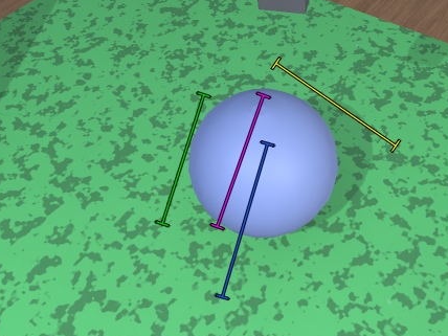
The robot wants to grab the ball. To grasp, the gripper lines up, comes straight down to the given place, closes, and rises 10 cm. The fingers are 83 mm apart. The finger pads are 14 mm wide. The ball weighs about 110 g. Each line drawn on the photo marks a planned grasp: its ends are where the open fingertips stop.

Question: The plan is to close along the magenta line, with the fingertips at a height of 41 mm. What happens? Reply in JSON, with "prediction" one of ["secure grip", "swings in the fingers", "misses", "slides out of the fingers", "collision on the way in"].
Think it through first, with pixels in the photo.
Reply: Open fingertips: (217, 226) and (263, 95)
Way in: clear.
The fingers overlap it by 30 mm from their tips.
Width at the pads: 69 mm
Once gripped, the pads press on it about 15° from head-on.
Weight: about 110 g
Center of mass: (263, 163), 10 mm horizontally from the middle of where it's gripped
The pads can hold that.
Answer: {"prediction": "secure grip"}
